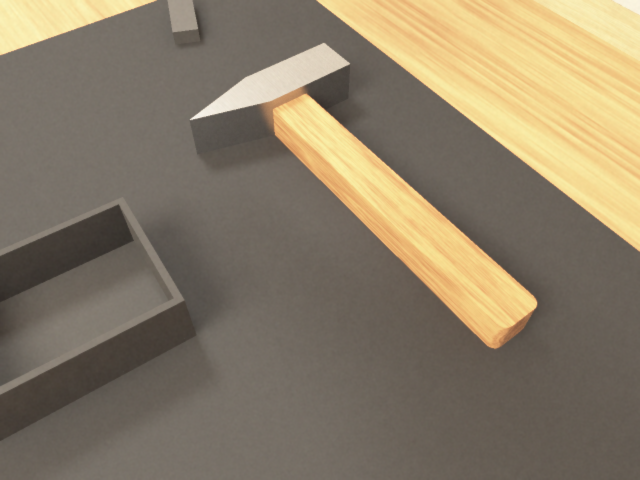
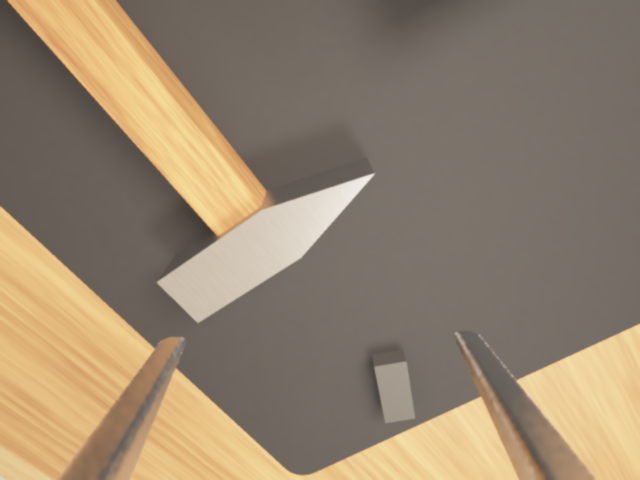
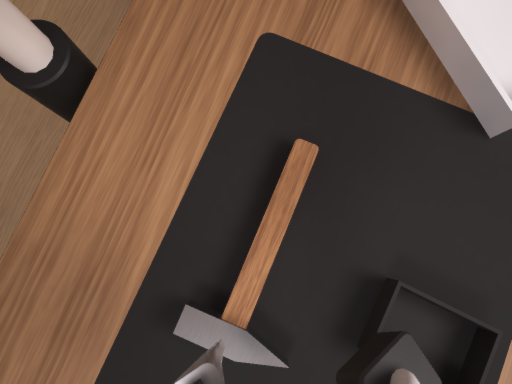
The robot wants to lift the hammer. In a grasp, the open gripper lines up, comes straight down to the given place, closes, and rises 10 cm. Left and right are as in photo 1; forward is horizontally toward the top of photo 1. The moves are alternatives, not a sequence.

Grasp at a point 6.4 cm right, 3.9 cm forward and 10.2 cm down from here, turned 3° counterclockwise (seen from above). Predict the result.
It slips out as the fingers close.

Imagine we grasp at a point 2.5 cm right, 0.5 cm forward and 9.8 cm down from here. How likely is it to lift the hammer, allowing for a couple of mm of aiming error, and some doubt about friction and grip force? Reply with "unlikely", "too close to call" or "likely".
too close to call

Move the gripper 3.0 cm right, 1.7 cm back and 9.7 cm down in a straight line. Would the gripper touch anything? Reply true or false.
true

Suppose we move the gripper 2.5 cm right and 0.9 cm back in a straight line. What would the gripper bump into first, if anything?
Nothing
